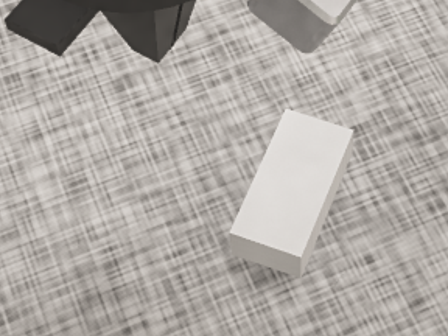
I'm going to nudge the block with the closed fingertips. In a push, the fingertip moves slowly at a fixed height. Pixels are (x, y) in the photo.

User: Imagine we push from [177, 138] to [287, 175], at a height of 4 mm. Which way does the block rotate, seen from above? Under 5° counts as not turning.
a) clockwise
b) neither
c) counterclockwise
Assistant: a
